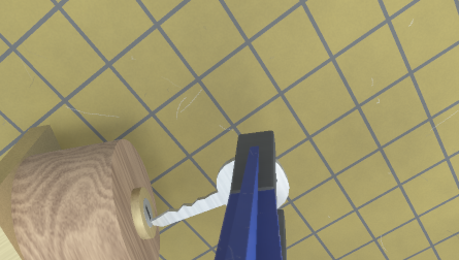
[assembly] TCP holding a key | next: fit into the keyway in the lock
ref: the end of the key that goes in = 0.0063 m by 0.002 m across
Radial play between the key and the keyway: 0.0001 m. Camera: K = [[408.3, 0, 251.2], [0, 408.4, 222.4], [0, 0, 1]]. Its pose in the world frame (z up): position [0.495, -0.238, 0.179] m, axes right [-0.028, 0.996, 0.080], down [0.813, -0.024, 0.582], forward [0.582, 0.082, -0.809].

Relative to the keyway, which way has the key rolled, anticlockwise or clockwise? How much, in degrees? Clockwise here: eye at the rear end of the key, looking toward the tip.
Unclear from this view: somewhere between 28° clockwise and 4° anticlockwise. I'd look again from closer, or from another side.

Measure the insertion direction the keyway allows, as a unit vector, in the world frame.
[0.18, -0.98, 0.00]

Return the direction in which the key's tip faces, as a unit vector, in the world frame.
[0.43, -0.89, -0.11]

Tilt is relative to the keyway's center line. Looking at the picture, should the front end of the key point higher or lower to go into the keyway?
higher

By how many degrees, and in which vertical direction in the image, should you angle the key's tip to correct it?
9° up

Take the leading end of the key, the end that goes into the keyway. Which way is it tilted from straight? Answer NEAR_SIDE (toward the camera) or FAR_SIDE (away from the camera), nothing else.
FAR_SIDE

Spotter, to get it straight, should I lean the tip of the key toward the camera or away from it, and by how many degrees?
Toward the camera, 14°

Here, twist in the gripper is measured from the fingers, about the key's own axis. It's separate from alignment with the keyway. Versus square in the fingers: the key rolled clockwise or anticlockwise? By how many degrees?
Can't tell exactly from this view: probably between 7° clockwise and 26° anticlockwise. A closer look or another angle would help.

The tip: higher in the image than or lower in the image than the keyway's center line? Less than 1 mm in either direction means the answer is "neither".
lower

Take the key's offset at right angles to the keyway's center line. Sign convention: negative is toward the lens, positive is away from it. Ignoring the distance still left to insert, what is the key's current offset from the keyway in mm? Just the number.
2.6

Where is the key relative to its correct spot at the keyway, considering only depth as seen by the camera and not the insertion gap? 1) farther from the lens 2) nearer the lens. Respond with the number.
1

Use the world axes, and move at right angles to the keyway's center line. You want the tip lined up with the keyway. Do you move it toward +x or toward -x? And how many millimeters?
-x, 4.8 mm
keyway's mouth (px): [148, 212]
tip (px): [152, 222]
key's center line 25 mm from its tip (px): [205, 202]
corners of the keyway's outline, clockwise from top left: [146, 204], [150, 217], [150, 220], [145, 207]
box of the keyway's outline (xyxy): [145, 204, 150, 220]
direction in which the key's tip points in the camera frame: [-0.91, 0.31, 0.27]
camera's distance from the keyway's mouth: 17.4 cm
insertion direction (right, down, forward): [-0.99, 0.17, 0.02]

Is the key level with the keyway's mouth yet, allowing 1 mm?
yes
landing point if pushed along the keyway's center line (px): [151, 222]
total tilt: 17°
